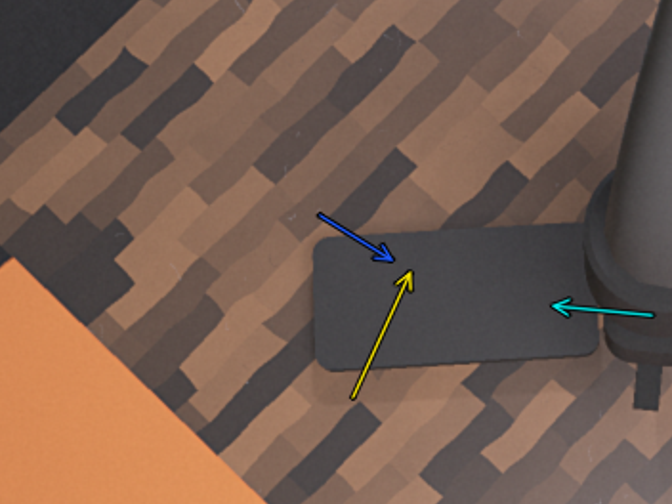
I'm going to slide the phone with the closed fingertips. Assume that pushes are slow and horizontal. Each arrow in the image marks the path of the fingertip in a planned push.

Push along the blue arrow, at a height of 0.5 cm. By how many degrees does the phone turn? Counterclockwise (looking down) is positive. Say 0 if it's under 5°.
12
